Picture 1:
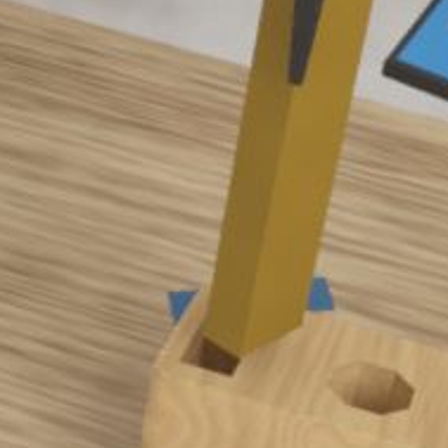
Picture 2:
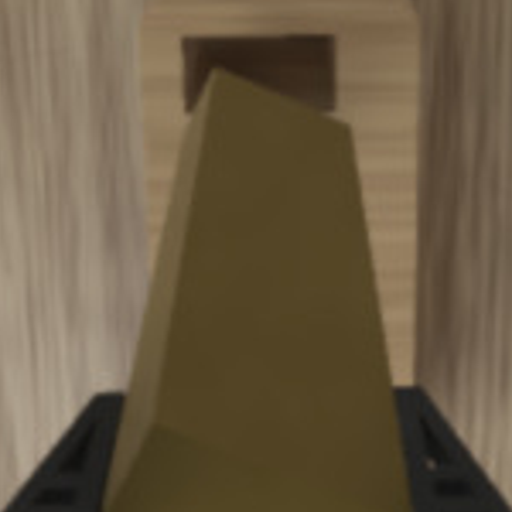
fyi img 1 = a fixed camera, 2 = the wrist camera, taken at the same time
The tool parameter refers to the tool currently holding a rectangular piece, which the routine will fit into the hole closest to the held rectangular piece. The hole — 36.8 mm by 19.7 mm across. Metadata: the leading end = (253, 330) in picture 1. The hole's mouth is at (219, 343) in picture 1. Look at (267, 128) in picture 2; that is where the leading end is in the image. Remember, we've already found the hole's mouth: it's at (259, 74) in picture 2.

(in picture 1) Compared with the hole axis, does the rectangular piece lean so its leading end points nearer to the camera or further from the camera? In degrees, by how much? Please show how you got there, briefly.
If it were straight, the rectangular piece would be seen about 57° from end-on
It's seen about 57° from end-on
Its tail end leans 57 - 57 = 0°
Final answer: 0°
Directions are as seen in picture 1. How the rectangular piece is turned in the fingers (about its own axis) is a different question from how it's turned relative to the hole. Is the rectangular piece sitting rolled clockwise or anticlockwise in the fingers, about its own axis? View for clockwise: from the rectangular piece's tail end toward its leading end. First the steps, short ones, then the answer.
Across its leading end, its midline runs from (234, 319) to (271, 342)
Square in the fingers, that would run from (229, 323) to (276, 337)
So it's rolled about 25° clockwise
Final answer: Clockwise
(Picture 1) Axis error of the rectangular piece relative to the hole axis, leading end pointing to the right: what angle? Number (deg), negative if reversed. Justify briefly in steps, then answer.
Leading end at (253, 330)
50 mm back along its center line: (277, 209)
If it were straight, that would be at (277, 209)
The difference has a component of 0.0 px to the right
At about 2.93 px/mm, that's 0.0 / 2.93 = 0.0 mm
Its tail end leans asin(0.0 / 50) = 0° that way
Final answer: 0
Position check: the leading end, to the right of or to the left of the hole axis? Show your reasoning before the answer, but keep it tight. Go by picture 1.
Leading end at (253, 330), hole at (219, 343)
Gap along the axis ≈ 7.9 mm
Pushed straight in, it lands at (249, 348)
Its miss has a component of 30.1 px to the right
Scale that way ≈ 2.78 px/mm
Offset = 30.1 / 2.78 = 10.8 mm
Final answer: Right
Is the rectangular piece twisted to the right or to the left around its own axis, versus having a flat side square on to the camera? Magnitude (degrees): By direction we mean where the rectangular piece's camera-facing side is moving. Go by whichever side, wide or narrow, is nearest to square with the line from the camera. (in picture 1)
34° left
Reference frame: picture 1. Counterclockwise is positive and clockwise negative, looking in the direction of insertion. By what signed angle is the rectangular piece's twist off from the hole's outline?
-25°
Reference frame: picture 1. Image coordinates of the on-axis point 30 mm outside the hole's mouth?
(233, 272)
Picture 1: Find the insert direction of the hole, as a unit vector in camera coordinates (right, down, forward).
[-0.17, 0.86, 0.49]
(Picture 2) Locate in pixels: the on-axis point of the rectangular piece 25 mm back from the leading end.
(266, 171)
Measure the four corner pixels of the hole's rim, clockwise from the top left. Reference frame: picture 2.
(181, 36), (336, 34), (336, 112), (184, 114)
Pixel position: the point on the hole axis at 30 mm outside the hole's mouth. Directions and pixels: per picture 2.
(257, 119)
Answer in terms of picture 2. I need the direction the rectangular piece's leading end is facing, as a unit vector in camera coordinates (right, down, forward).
[-0.02, -0.26, 0.97]
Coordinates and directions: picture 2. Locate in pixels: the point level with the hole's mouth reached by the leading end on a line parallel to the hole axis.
(267, 116)
